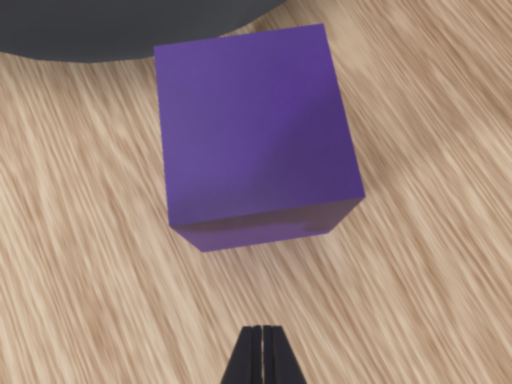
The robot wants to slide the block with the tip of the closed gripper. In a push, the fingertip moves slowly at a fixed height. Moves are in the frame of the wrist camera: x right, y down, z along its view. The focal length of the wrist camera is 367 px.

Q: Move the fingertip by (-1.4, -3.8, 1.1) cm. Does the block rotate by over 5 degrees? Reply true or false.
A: true
